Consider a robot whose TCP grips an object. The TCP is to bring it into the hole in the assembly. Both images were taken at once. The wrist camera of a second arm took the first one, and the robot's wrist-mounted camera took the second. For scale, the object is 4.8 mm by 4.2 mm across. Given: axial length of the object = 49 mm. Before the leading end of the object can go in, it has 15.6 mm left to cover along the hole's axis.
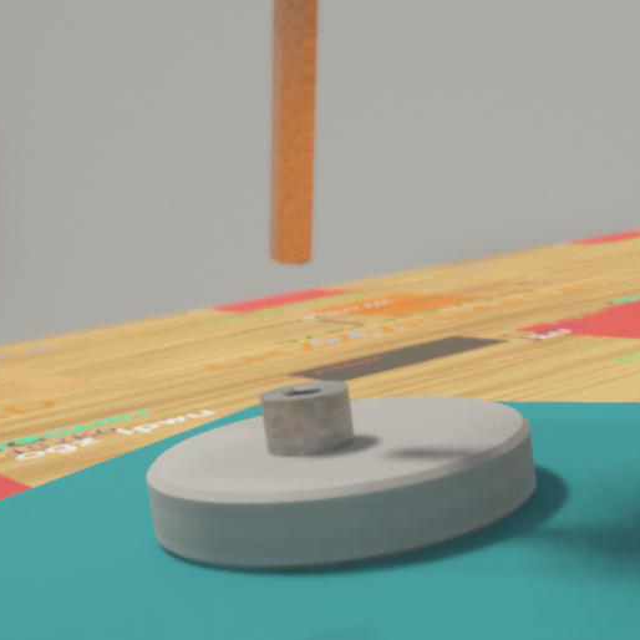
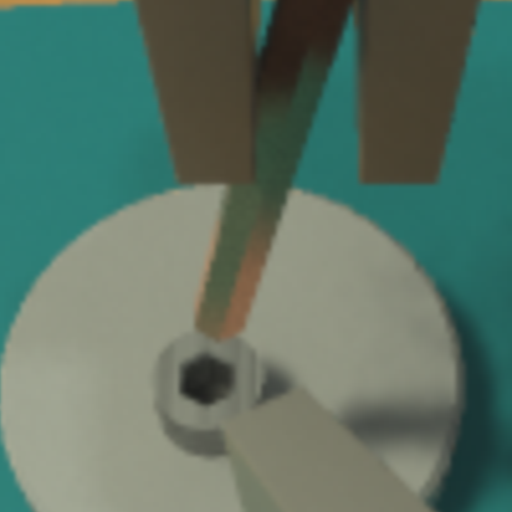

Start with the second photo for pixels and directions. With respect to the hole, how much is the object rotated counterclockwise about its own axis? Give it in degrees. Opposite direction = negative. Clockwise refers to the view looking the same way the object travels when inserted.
0
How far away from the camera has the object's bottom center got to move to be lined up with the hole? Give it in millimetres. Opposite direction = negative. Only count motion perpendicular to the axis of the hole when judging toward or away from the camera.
2
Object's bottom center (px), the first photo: (290, 261)
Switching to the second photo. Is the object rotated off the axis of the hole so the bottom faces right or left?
Left
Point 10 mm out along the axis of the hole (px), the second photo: (199, 329)
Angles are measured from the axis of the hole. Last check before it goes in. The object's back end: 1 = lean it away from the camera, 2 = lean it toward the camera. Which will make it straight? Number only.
1
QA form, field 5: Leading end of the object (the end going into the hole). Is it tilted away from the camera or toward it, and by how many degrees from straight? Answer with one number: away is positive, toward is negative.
2°
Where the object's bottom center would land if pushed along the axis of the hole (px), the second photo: (228, 397)
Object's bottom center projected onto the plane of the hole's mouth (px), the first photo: (308, 394)
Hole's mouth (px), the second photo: (207, 378)
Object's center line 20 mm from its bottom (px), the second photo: (255, 194)
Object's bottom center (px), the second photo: (218, 319)
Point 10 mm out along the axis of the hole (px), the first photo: (293, 307)
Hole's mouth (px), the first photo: (304, 390)
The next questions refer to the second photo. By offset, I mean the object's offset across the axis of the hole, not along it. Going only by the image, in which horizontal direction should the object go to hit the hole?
Leftward
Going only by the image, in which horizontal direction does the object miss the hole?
Rightward
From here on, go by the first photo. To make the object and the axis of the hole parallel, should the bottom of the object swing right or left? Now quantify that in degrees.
9° right
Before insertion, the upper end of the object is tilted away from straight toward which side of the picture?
Right
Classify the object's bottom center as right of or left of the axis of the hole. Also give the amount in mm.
0 mm
